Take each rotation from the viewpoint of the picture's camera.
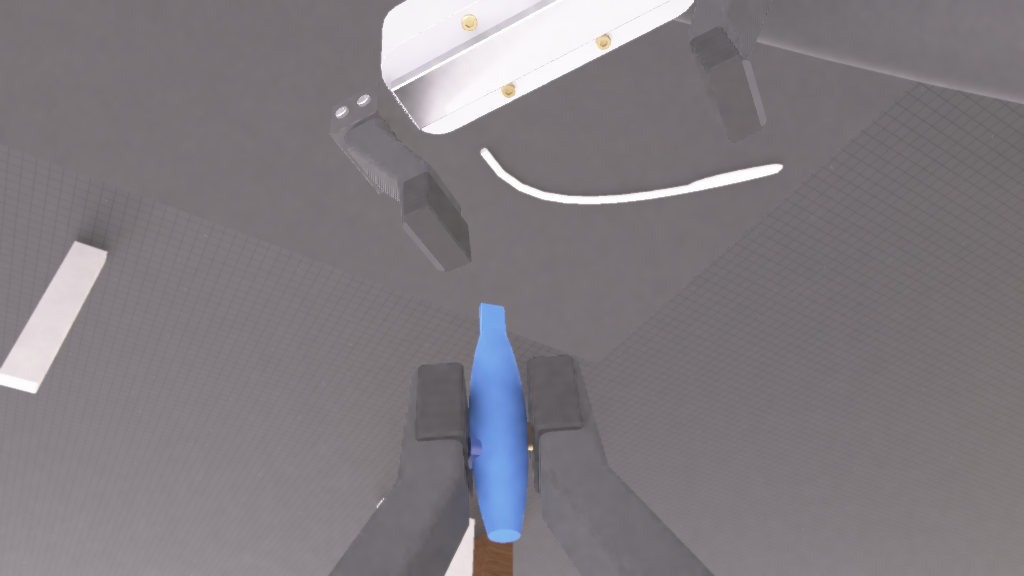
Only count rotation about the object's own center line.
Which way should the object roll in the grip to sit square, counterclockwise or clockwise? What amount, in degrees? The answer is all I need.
counterclockwise, 18°
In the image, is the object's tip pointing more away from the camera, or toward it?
away
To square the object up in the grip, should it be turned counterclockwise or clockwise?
counterclockwise
